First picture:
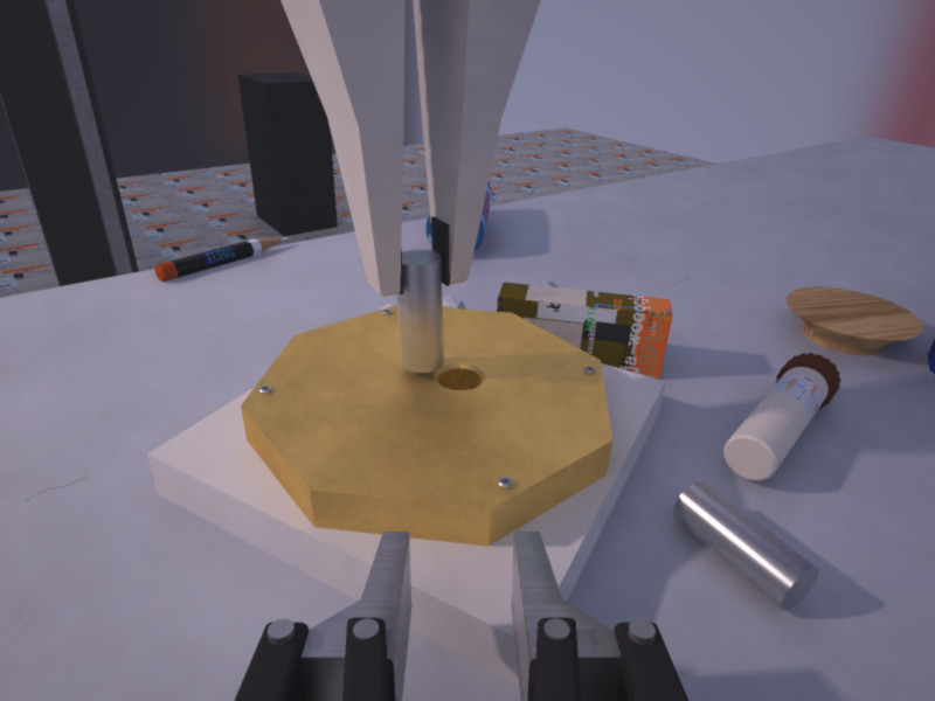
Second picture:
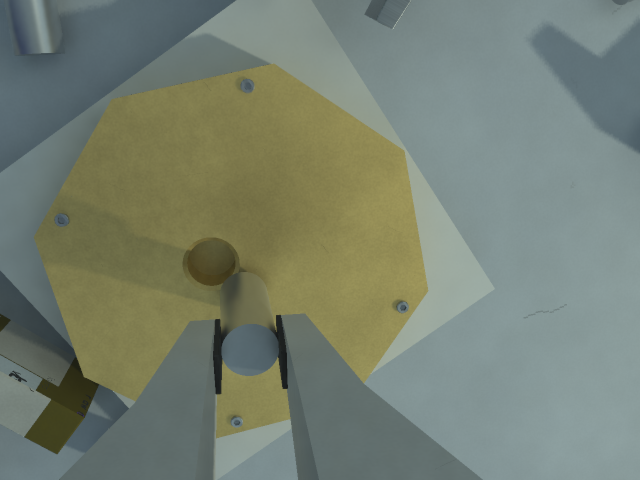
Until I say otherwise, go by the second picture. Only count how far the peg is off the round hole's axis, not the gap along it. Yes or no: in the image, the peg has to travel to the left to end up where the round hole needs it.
Yes

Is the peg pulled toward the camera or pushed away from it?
pushed

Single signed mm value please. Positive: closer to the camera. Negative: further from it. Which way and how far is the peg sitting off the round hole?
-8.9

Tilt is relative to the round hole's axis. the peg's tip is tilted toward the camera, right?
yes

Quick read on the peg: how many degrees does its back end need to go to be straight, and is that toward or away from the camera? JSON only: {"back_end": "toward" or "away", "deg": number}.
{"back_end": "toward", "deg": 2}

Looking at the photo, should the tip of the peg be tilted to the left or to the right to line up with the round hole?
To the right.

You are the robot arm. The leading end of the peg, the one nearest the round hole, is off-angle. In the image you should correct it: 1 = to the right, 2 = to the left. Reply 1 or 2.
1
